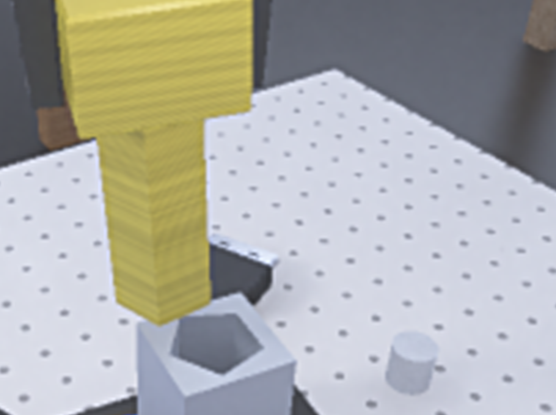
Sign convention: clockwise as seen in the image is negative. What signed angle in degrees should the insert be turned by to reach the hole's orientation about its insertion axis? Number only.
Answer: 12

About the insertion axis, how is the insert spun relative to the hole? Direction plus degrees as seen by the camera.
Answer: CW 12°

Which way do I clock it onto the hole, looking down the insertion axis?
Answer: Counterclockwise

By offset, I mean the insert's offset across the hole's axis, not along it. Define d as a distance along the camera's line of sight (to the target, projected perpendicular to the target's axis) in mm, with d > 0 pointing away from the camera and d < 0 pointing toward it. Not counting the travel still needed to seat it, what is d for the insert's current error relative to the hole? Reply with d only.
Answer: 8.4

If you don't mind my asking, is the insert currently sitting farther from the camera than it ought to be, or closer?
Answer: farther

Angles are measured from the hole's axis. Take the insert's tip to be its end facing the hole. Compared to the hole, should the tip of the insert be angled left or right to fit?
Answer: Left.

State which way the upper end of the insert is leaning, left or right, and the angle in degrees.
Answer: Left, 4 degrees

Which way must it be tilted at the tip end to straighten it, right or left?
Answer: left

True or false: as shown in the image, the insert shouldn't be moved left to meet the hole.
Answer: True

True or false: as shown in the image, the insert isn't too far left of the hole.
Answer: False
